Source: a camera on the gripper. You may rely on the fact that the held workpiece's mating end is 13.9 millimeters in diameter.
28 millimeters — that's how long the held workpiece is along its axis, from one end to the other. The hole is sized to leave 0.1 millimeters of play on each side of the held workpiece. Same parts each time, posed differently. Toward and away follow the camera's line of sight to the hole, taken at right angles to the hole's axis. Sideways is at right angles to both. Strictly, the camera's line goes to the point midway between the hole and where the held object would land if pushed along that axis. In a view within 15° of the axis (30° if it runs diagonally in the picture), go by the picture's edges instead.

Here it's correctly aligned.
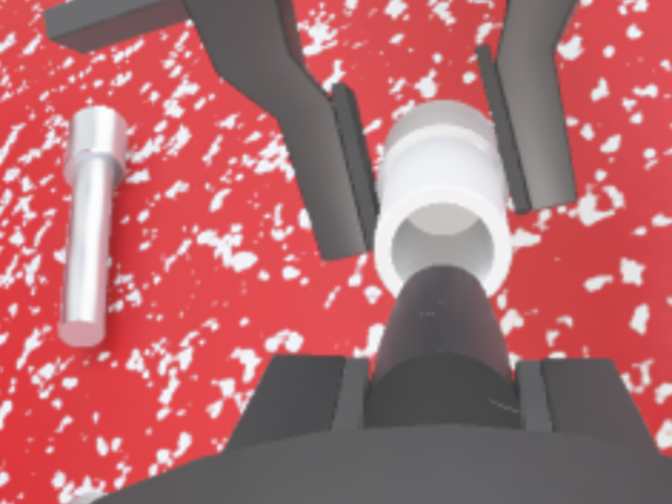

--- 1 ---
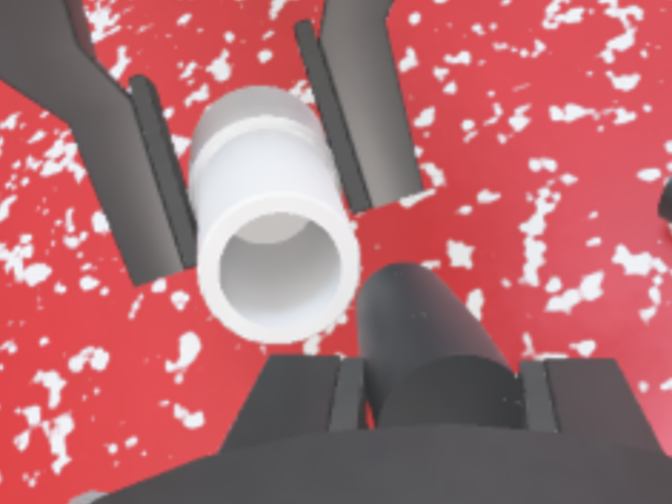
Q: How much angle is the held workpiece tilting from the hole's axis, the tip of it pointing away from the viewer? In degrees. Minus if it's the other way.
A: 0

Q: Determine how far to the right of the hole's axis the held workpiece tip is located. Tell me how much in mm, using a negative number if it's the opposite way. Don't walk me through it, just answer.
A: 12.1

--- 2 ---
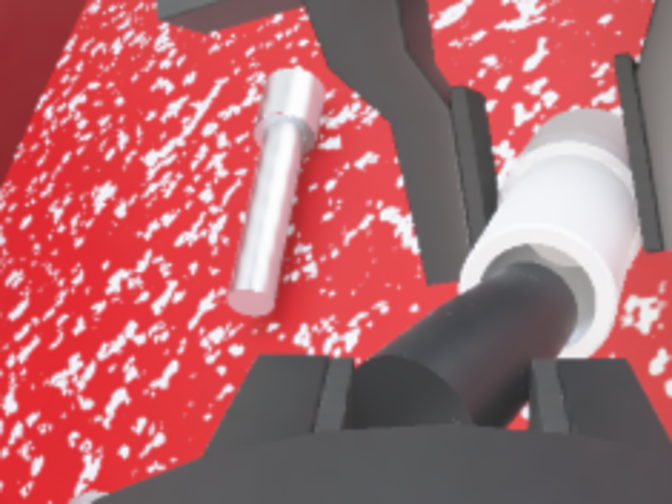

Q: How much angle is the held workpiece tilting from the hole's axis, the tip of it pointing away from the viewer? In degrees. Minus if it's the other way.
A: -7

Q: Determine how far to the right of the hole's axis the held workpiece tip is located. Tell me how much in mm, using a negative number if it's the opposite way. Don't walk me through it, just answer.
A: 0.0

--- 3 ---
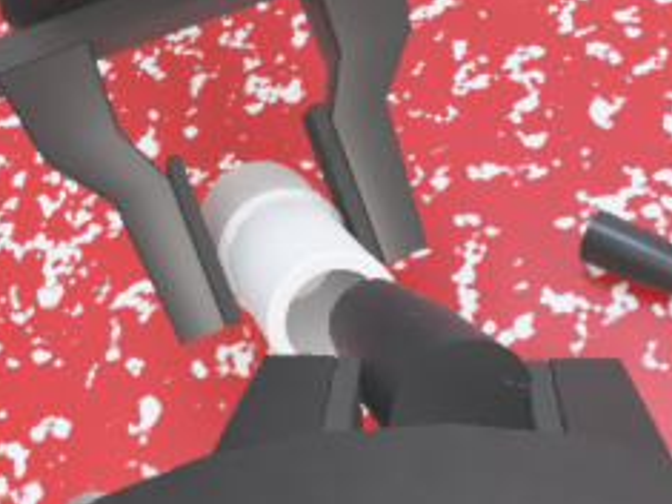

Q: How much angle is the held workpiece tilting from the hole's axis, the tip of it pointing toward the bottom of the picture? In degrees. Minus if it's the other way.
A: 3

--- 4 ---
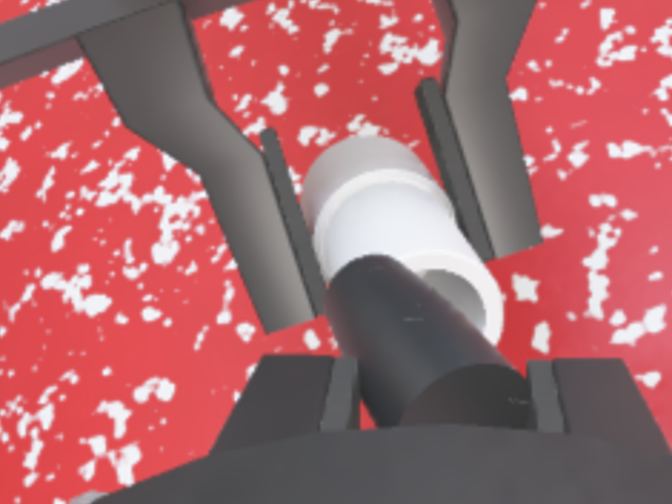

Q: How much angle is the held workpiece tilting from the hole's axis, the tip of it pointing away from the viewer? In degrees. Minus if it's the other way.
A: -10

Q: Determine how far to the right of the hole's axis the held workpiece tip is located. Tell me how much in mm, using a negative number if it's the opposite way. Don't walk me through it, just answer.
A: -5.1

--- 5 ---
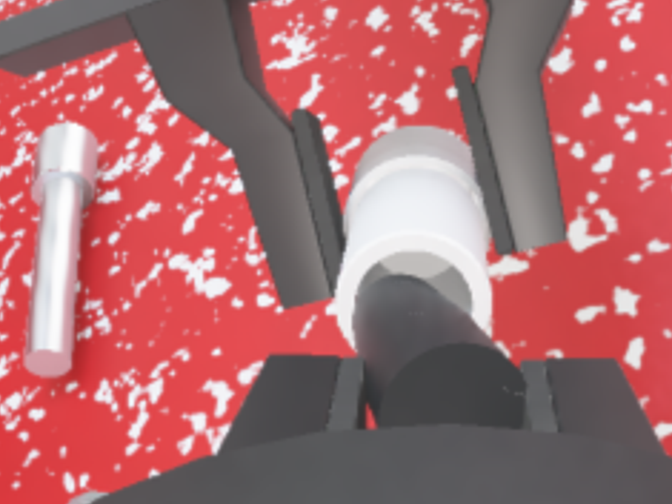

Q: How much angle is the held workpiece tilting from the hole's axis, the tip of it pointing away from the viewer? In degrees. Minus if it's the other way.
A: 4

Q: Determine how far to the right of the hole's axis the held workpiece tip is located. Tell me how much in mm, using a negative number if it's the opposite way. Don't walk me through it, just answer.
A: -1.8

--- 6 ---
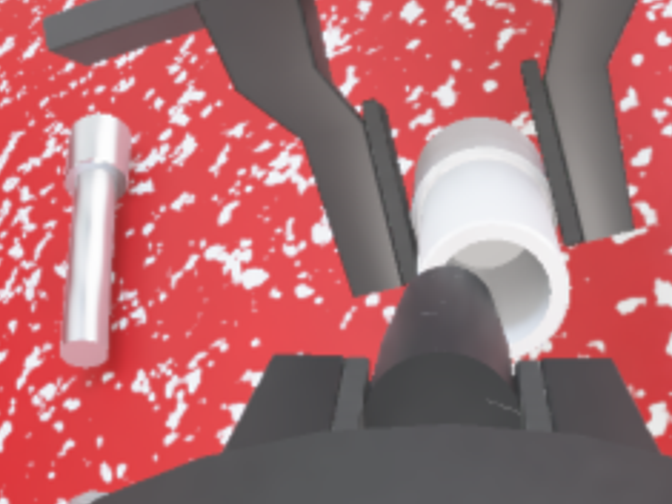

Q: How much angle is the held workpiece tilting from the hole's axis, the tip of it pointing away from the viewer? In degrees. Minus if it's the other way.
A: 0

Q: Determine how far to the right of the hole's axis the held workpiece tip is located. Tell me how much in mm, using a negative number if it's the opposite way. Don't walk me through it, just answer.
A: -5.6

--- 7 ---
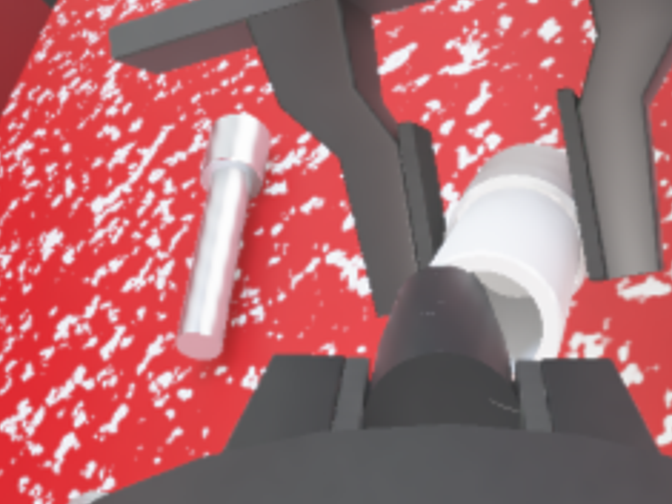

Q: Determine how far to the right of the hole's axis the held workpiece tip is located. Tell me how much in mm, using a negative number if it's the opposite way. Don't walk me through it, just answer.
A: -5.4
